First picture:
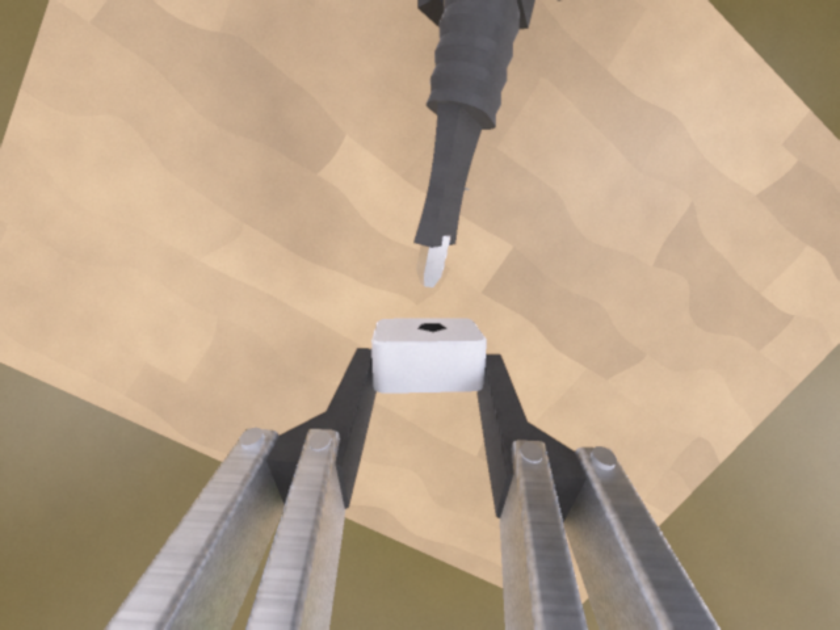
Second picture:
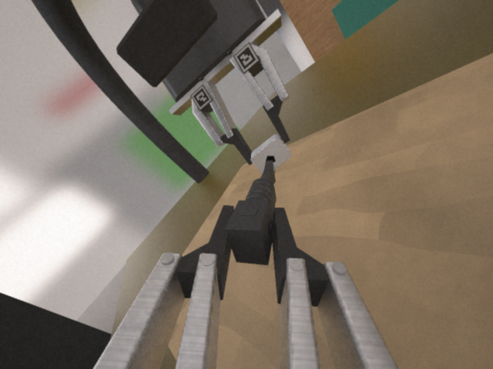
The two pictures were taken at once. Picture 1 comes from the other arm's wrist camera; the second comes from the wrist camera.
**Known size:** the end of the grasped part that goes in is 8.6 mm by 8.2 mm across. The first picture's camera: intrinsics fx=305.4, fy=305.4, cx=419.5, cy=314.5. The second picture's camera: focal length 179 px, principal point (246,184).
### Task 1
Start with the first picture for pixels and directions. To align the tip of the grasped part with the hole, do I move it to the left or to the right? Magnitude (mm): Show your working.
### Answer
Tip at (427,285), hole at (432,327)
Gap along the axis ≈ 14.0 mm
Pushed straight in, it lands at (427,327)
Its miss has a component of 4.9 px to the left
Scale that way ≈ 3.06 px/mm
Offset = 4.9 / 3.06 = 1.6 mm
Answer: Right, 1.6 mm
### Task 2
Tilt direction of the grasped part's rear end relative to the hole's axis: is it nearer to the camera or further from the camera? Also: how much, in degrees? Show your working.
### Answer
If it were straight, the grasped part would be seen about 79° from end-on
It's seen about 75° from end-on
Its rear end leans 79 - 75 = 4° nearer to the camera, so its tip points further from the camera
Answer: Nearer, 4°
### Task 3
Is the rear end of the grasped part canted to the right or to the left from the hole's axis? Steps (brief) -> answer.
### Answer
Tip at (427,285)
50 mm back along its center line: (465,99)
If it were straight, that would be at (430,100)
The difference has a component of 35.1 px to the right
At about 3.83 px/mm, that's 35.1 / 3.83 = 9.2 mm
Its rear end leans asin(9.2 / 50) = 11° that way, so its tip points to the left
Answer: Right
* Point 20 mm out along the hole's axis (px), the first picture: (433,265)
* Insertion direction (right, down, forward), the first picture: [-0.01, 0.96, 0.28]
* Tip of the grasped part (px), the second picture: (272,164)
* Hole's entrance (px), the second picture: (270,159)
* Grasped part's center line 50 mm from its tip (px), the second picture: (262,196)
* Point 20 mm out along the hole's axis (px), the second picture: (271,168)
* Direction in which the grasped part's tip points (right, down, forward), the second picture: [0.25, -0.52, 0.82]
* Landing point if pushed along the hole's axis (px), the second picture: (271,158)
